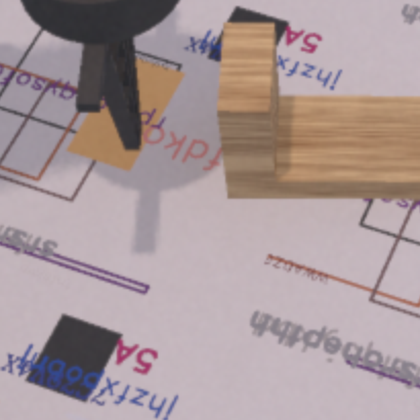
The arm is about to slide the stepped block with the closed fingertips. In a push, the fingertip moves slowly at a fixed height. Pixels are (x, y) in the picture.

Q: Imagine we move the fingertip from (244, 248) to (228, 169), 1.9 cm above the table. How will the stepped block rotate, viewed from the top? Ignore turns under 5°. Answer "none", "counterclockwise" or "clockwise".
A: clockwise

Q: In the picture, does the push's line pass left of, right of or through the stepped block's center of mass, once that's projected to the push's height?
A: Left of it

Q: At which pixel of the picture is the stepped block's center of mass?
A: (291, 126)

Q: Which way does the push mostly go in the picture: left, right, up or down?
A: up
